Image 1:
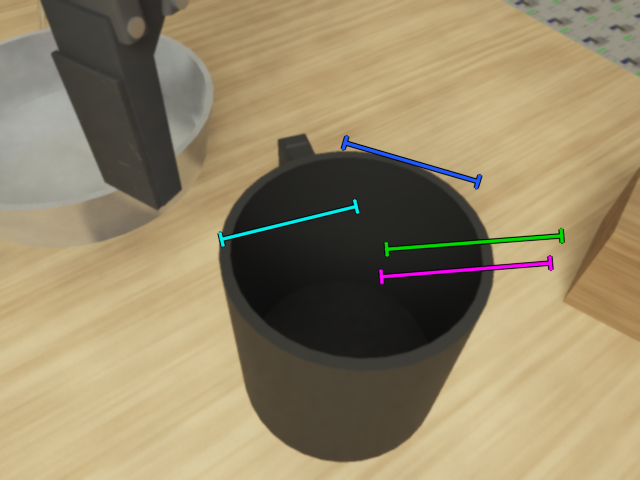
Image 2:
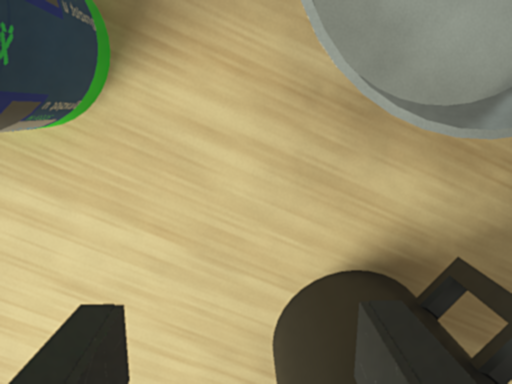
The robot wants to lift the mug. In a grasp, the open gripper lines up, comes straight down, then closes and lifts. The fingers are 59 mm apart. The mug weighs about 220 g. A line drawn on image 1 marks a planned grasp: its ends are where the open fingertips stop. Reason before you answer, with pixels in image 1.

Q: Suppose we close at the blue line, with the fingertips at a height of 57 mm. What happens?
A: Open fingertips: [344, 142] and [478, 181]
Way in: clear.
Between the pads: nothing. They close 17 mm to the side of it.
Answer: The fingers miss it, and close on air.
